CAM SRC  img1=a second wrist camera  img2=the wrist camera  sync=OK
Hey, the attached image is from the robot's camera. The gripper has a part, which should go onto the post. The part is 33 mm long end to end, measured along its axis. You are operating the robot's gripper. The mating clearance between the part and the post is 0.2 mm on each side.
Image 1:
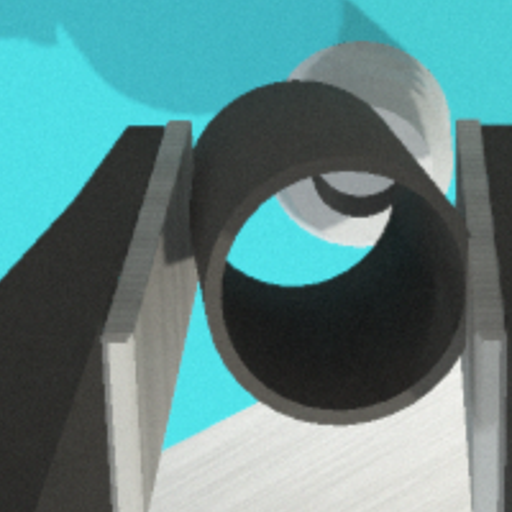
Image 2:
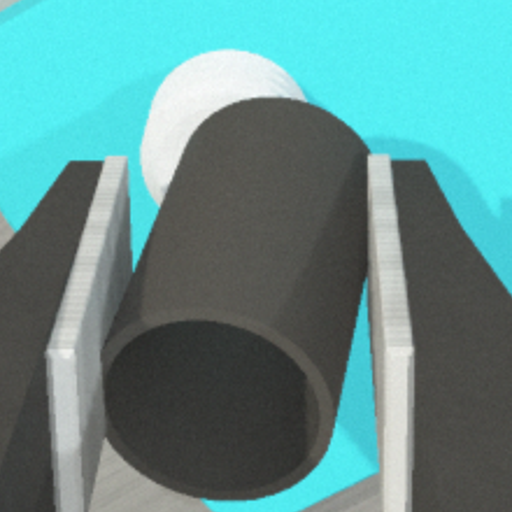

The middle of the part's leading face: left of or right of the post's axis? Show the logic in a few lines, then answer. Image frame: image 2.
Leading end at (280,184), post at (224,170)
Gap along the axis ≈ 3.6 mm
Pushed straight on, it lands at (281,170)
Its miss has a component of 56.2 px right
Scale that way ≈ 10.17 px/mm
Offset = 56.2 / 10.17 = 5.5 mm
Answer: right

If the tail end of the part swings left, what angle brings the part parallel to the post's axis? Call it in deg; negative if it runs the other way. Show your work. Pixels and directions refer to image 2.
Leading end at (280,184)
30 mm back along its center line: (219,381)
If it were straight, that would be at (275,325)
The difference has a component of 50.3 px left
At about 12.42 px/mm, that's 50.3 / 12.42 = 4.0 mm
Its tail end leans asin(4.0 / 30) = 8° that way, so its leading end points right
Answer: -8

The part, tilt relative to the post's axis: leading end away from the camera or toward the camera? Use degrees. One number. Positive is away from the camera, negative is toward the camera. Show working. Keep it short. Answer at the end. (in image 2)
If it were straight, the part would be seen about 22° from end-on
It's seen about 34° from end-on
Its tail end leans 34 - 22 = 12° away from the camera, so its leading end points toward the camera
Answer: -12
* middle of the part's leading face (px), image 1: (296,189)
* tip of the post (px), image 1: (359,174)
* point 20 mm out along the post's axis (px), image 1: (355,271)
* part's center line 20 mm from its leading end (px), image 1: (322,245)
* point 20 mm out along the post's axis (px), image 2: (214,254)
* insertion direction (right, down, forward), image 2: [-0.01, -0.34, 0.94]
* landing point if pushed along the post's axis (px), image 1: (298,173)

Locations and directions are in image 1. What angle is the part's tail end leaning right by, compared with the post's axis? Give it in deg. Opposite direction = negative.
8

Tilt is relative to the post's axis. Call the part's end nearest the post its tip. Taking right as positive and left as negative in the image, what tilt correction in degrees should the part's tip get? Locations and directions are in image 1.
8°
